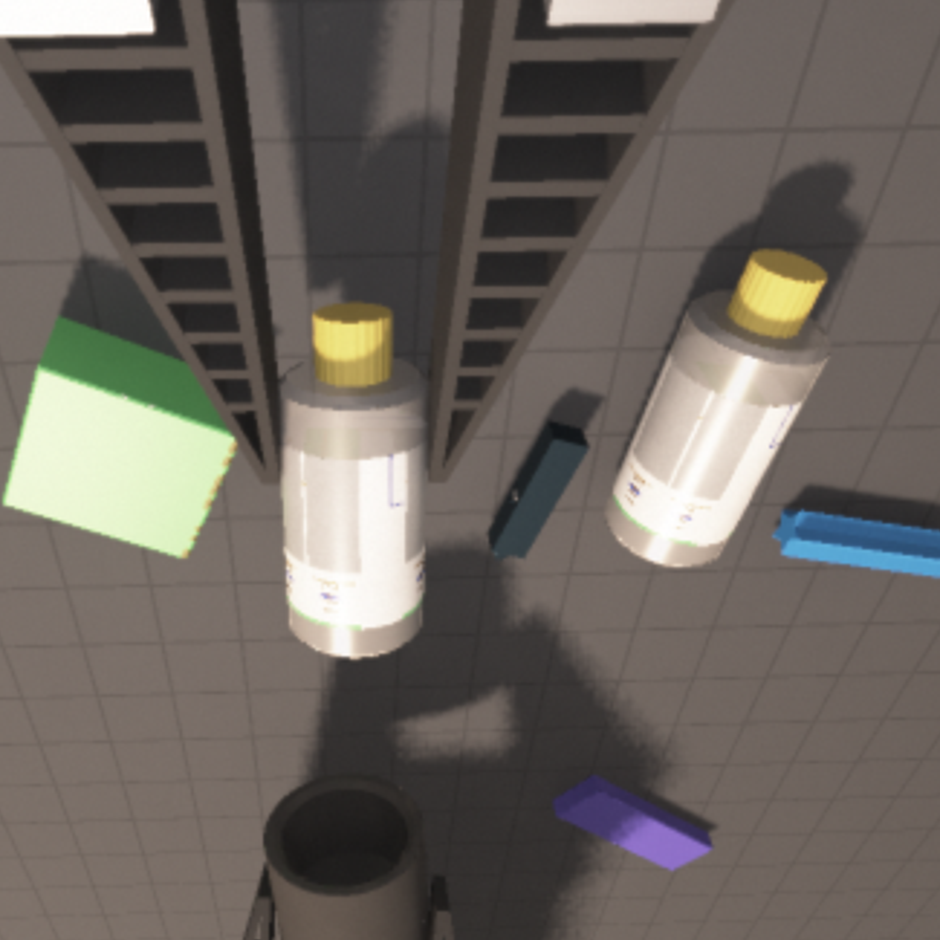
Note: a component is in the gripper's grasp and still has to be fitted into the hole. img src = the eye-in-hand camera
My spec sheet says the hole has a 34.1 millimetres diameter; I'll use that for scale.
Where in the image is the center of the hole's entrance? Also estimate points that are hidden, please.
(343, 829)

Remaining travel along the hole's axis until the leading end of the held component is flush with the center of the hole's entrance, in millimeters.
66.3 mm

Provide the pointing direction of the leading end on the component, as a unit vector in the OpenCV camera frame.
[0.02, 0.86, 0.51]

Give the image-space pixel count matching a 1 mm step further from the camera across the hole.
2.8

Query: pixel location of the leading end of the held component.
(355, 624)

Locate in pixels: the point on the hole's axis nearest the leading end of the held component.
(320, 627)

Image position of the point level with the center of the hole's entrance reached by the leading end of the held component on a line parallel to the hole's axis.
(373, 827)

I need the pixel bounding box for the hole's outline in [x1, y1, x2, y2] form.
[280, 784, 406, 880]

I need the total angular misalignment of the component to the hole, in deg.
4.0
